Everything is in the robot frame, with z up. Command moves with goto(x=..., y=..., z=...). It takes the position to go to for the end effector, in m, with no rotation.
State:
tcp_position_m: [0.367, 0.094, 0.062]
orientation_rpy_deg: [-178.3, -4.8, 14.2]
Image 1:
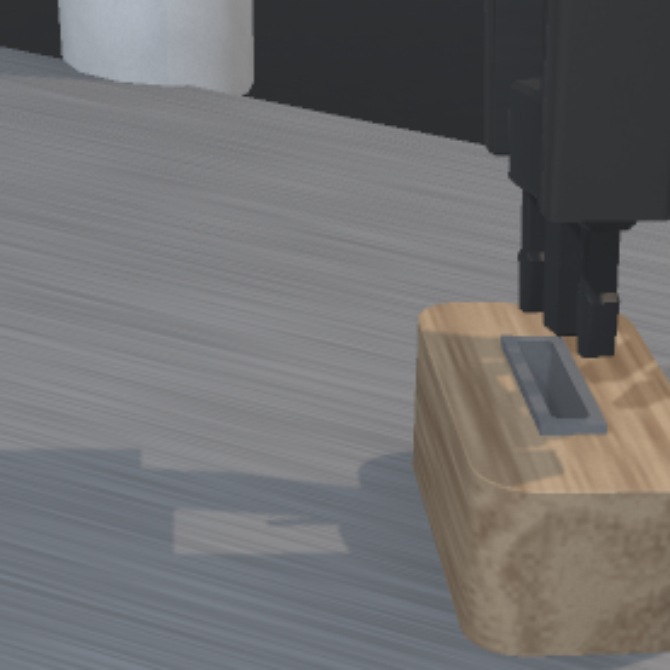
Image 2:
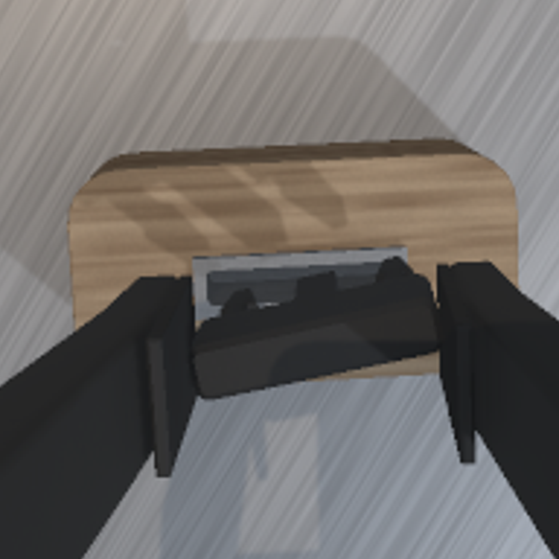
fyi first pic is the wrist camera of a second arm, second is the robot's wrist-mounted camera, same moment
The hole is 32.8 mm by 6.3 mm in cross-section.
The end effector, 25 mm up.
goto(x=0.367, y=0.094, z=0.087)
